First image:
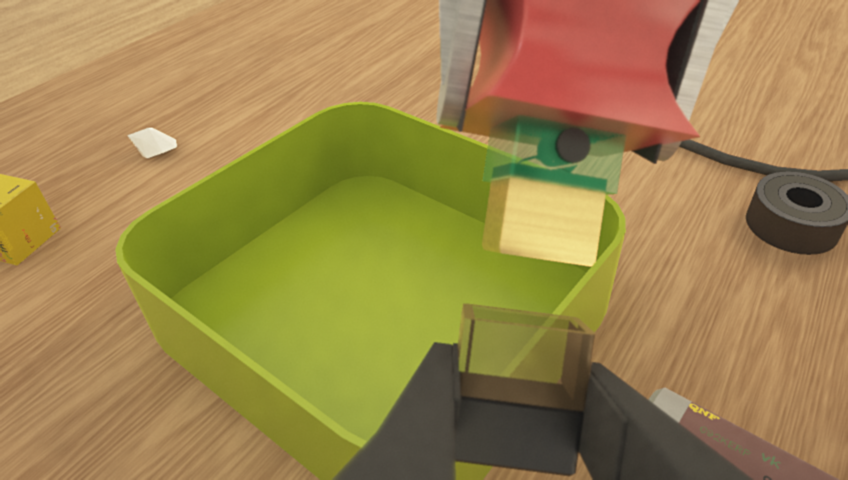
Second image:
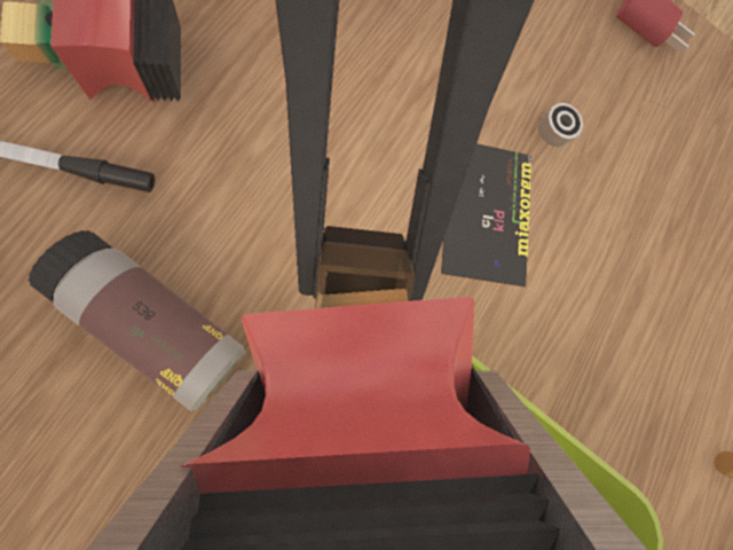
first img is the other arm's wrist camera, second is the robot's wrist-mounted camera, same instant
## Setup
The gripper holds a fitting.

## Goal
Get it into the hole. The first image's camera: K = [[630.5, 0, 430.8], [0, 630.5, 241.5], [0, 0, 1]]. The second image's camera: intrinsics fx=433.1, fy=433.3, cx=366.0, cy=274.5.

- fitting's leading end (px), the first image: (536, 257)
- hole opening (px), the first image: (524, 317)
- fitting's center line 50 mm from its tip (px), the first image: (570, 25)
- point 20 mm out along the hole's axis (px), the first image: (536, 228)
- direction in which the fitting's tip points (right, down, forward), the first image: [-0.14, 0.99, 0.01]
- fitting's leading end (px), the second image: (366, 312)
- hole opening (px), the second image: (363, 299)
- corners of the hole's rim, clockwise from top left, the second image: (326, 272), (406, 280), (397, 323), (322, 317)
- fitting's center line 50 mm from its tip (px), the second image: (367, 496)
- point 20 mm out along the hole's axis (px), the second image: (365, 340)
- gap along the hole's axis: 14.0 mm
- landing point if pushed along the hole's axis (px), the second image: (365, 285)
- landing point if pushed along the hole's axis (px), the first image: (527, 321)
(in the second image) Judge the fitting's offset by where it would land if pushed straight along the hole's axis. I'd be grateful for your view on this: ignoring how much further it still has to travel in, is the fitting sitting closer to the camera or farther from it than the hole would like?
closer
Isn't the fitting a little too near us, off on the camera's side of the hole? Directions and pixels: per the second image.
Yes
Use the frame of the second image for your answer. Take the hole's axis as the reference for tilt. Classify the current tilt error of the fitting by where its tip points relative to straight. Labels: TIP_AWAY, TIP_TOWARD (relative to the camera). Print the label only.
TIP_TOWARD
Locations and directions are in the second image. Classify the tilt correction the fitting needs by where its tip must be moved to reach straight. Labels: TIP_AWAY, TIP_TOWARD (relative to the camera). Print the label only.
TIP_AWAY
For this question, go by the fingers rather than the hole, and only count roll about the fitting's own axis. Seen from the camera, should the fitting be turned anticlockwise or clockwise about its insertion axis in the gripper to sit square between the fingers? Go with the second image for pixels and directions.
Clockwise
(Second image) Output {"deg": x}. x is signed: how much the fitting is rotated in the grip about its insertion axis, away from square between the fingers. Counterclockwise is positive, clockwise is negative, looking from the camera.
{"deg": 5.4}
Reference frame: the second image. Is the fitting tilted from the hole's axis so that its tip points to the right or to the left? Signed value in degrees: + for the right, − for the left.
+1.9
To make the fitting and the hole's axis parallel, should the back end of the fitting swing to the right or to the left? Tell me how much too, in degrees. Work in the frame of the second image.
right, 1.9°
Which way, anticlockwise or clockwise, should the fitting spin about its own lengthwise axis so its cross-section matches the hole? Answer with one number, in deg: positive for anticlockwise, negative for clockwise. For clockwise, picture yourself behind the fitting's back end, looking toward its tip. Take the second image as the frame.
-12.7
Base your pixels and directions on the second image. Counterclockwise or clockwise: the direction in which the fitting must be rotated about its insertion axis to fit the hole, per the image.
clockwise
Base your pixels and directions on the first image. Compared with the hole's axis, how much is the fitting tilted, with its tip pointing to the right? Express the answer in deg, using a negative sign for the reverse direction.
-0.9
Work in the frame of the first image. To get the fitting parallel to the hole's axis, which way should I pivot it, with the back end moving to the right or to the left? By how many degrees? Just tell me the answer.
left, 0.9°
